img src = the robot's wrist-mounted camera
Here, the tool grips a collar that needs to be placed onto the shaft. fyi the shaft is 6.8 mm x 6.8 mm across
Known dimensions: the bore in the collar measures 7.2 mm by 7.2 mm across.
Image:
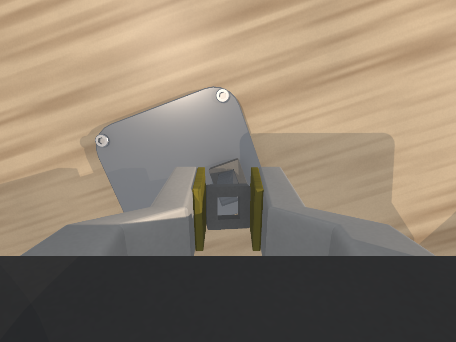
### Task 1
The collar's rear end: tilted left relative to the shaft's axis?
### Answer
No
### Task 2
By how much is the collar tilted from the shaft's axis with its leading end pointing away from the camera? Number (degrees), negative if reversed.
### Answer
4.4
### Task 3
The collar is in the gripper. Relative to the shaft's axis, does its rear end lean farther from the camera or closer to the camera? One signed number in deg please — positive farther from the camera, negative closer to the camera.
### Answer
-4.4
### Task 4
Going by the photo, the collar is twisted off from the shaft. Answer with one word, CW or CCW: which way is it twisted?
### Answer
CW
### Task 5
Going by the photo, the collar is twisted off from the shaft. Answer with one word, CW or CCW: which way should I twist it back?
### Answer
CCW
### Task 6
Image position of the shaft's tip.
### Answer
(227, 195)
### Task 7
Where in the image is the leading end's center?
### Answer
(227, 204)
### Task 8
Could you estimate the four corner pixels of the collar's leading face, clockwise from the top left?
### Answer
(205, 184), (247, 183), (247, 223), (206, 225)
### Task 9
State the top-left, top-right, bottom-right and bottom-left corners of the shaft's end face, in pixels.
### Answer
(217, 191), (232, 186), (237, 200), (222, 204)
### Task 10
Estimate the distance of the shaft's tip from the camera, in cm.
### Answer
10.8 cm
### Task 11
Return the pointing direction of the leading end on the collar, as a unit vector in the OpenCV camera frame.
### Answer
[-0.14, -0.15, 0.98]
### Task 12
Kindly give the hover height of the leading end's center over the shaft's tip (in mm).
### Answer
9
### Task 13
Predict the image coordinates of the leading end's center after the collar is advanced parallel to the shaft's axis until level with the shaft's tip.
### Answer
(227, 196)
